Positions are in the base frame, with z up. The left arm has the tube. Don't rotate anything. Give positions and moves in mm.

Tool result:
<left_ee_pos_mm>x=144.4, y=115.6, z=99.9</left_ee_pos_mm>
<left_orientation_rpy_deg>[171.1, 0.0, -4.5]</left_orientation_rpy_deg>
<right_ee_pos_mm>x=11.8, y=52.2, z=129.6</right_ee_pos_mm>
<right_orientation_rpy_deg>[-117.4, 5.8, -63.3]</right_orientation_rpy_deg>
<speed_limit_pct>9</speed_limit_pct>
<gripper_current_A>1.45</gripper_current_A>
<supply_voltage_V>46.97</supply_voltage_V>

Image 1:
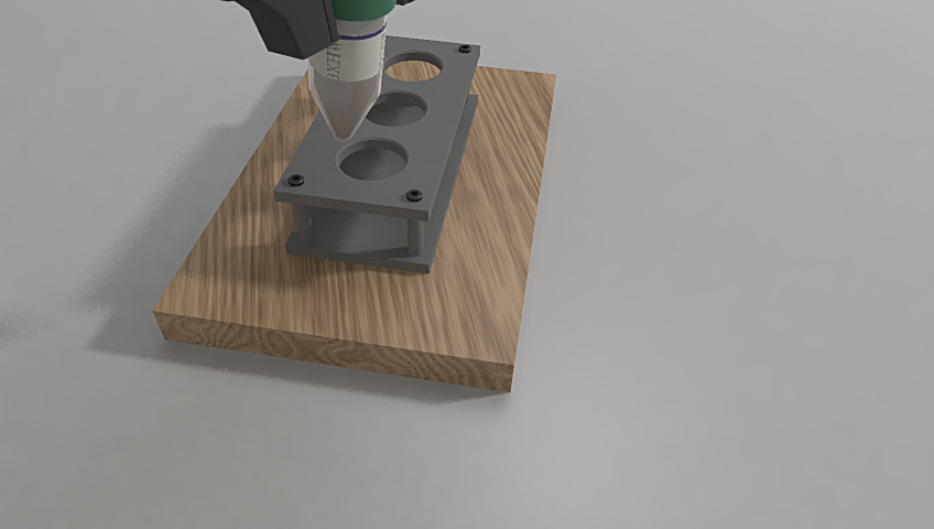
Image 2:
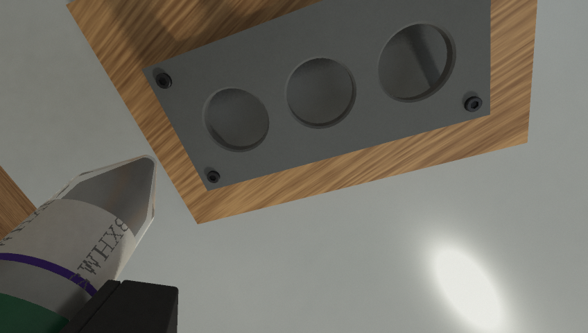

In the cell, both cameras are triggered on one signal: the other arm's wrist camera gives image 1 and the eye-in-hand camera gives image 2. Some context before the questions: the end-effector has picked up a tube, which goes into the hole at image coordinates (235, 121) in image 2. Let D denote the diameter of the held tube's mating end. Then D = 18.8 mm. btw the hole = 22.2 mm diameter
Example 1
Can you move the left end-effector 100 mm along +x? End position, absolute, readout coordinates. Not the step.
x=244.4, y=115.6, z=99.9
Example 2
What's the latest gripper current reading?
1.45 A
